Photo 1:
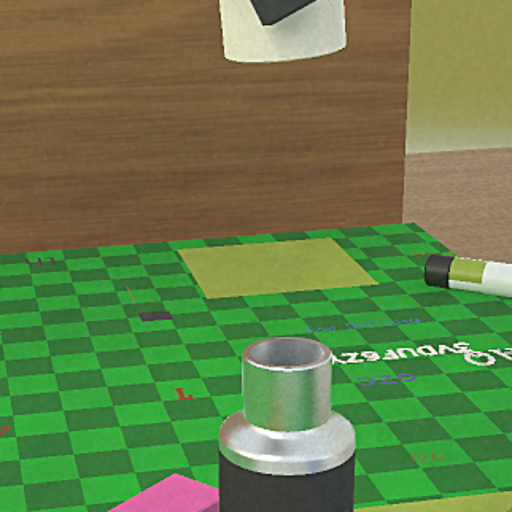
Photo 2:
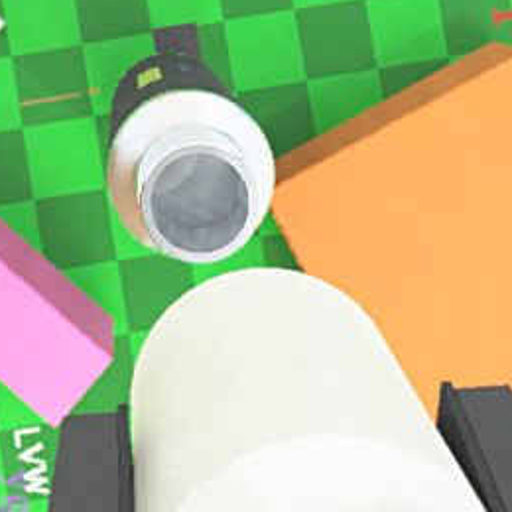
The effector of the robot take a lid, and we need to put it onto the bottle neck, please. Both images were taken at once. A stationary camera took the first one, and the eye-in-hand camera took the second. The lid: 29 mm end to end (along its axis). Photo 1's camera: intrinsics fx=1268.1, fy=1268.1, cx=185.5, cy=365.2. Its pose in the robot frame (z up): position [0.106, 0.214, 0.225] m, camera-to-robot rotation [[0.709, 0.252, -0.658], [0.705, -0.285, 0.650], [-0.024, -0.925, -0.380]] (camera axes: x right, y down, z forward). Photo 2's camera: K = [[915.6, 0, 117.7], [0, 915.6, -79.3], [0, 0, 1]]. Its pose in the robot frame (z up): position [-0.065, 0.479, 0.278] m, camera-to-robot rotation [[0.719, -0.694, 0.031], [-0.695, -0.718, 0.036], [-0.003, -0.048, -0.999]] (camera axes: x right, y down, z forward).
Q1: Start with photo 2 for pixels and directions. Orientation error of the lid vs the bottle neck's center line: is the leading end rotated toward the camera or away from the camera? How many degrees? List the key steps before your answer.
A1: Leading end at (263, 397)
10 mm back along its center line: (281, 457)
If it were straight, that would be at (280, 448)
The difference has a component of 9.2 px away from the camera
At about 11.11 px/mm, that's 9.2 / 11.11 = 0.8 mm
Its tail end leans asin(0.8 / 10) = 5° that way, so its leading end points toward the camera
Answer: Toward, 5°
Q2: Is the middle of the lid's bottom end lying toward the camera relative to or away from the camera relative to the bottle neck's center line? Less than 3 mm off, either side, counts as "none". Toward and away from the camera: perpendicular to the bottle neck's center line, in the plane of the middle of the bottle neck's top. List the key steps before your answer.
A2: Photo 2: leading end at (263, 397), bottle neck at (200, 203)
Photo 1: leading end at (285, 50), bottle neck at (287, 352)
Let g be the gap along the axis, d the offset away from photo 2's camera, and s the offset to the right in photo 2
s ≈ -0.1 mm
In photo 2 it looks 20.2 mm out along the axis: 0.26 g + 0.97 d = 20.2
In photo 1 it looks 68.2 mm out along the axis: 0.93 g - 0.15 d - 0.34 s = 68.2
Solving: g = 73.5 mm, d = 1.1 mm
Answer: none
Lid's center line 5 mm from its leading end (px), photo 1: (283, 28)
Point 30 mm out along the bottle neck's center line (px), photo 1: (288, 235)
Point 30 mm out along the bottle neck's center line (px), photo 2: (217, 254)
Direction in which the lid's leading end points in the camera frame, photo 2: [0.00, -0.04, 1.00]
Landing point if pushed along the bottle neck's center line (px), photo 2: (201, 208)
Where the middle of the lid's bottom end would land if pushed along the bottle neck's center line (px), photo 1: (283, 352)
